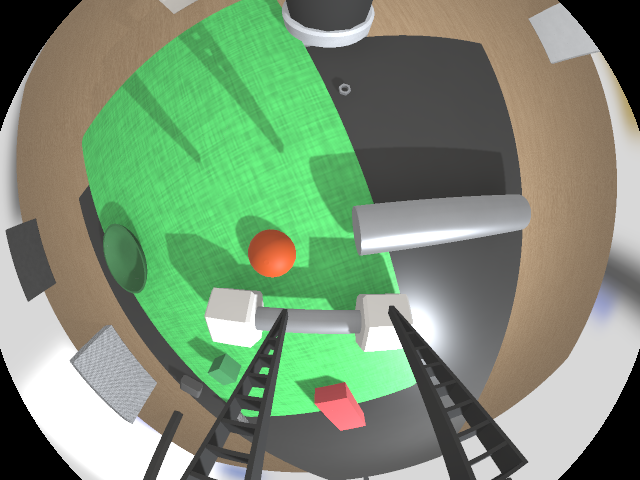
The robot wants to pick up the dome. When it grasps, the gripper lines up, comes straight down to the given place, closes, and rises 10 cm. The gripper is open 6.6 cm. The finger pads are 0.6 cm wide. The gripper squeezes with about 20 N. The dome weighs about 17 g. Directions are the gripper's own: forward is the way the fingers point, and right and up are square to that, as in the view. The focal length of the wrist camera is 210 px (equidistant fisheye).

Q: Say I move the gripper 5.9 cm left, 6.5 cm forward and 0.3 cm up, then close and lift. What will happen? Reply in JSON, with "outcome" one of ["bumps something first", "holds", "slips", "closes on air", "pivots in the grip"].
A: {"outcome": "slips"}

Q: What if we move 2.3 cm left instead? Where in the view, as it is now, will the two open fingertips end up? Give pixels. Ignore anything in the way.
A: (254, 311) and (355, 311)

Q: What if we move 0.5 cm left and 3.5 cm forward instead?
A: (287, 286) and (370, 284)

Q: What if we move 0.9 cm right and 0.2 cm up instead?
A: (302, 310) and (402, 305)

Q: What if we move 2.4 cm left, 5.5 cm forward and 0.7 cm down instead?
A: (270, 282) and (344, 281)

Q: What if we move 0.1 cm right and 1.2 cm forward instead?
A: (291, 302) and (385, 299)

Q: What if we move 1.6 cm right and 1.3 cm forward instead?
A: (313, 302) and (404, 297)

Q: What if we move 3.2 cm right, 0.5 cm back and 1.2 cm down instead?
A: (337, 331) and (429, 322)

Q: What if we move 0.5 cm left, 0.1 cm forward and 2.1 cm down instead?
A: (283, 334) and (376, 332)
